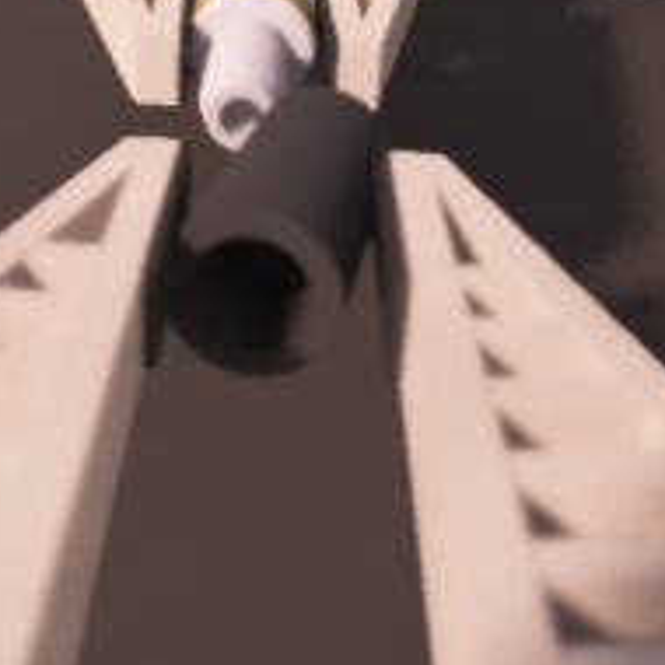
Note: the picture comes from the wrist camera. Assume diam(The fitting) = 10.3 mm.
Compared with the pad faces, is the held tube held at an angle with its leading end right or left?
Right
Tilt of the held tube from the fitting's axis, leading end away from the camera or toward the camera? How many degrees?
Away, 4°
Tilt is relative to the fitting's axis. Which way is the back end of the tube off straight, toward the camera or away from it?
Toward the camera, by 4°.
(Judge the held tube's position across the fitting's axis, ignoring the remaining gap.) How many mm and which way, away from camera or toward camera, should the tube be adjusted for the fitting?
1 mm toward the camera.
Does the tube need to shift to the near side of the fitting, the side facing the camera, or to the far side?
near
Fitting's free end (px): (240, 118)
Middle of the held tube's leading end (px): (322, 154)
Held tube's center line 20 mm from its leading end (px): (285, 225)
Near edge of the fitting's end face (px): (242, 85)
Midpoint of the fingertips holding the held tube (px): (282, 189)
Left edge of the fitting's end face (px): (205, 115)
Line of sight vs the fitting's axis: 23°
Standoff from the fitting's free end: 7 mm
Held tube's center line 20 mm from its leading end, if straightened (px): (323, 244)
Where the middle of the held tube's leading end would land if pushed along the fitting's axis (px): (322, 129)
